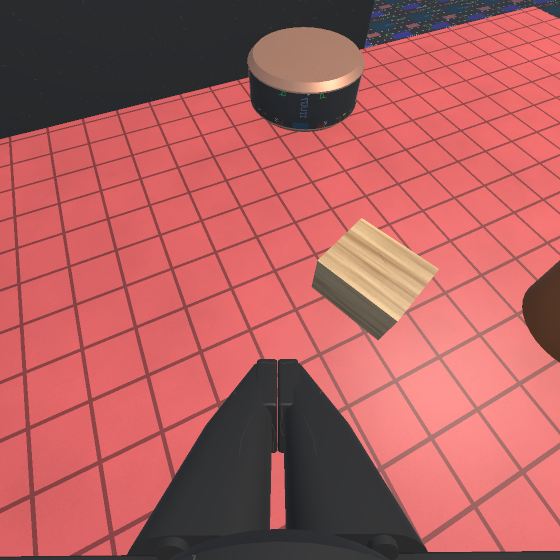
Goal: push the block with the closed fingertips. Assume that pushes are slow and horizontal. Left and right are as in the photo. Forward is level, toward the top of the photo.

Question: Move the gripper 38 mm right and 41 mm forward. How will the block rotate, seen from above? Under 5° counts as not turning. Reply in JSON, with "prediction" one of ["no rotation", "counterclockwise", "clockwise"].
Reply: {"prediction": "no rotation"}

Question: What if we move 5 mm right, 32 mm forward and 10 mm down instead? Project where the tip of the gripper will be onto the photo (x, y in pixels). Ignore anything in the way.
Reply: [288, 314]

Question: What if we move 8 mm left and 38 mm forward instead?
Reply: [261, 295]
